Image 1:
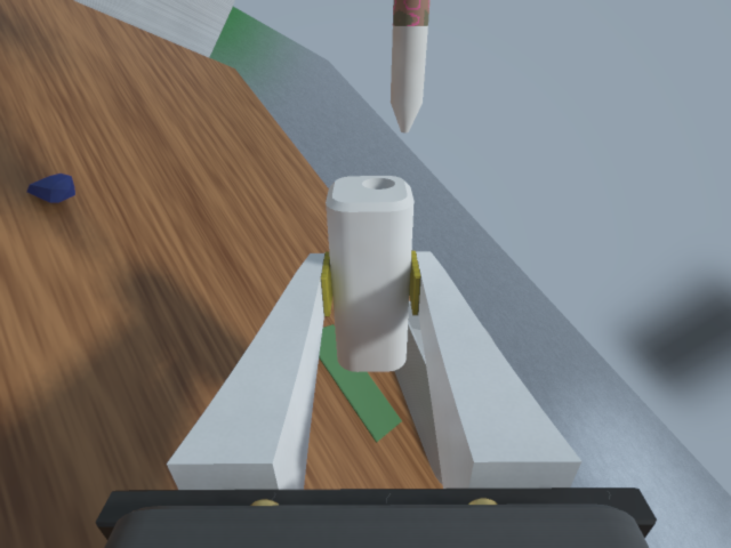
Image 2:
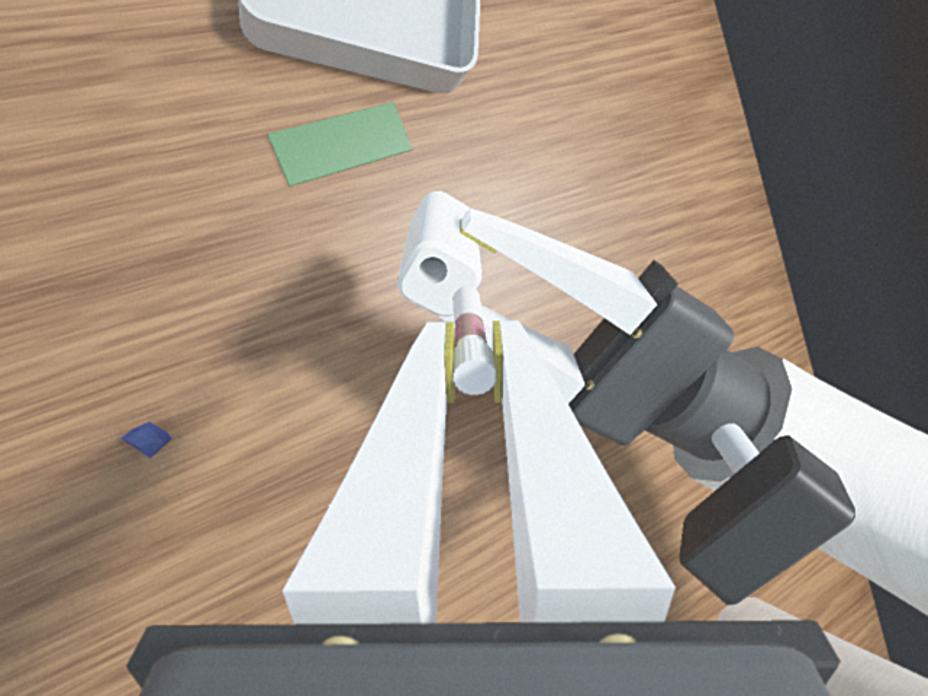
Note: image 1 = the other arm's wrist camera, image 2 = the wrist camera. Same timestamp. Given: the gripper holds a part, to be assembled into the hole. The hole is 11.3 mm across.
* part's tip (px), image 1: (404, 131)
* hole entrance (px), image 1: (378, 183)
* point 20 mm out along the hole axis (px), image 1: (378, 121)
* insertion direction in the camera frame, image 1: [0.02, 0.85, 0.53]
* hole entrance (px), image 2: (433, 270)
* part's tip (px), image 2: (464, 288)
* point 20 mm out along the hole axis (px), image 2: (431, 293)
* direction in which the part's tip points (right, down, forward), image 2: [-0.05, -0.53, 0.85]
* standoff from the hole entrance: 18.9 mm
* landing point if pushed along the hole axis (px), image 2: (464, 266)
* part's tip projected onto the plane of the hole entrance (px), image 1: (402, 193)
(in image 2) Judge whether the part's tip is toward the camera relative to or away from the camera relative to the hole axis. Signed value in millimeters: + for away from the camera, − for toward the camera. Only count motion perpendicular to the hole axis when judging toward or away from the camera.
-1.9
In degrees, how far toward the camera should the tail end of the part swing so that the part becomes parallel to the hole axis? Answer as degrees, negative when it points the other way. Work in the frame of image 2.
0
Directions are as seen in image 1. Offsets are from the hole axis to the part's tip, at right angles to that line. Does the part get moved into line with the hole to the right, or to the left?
left
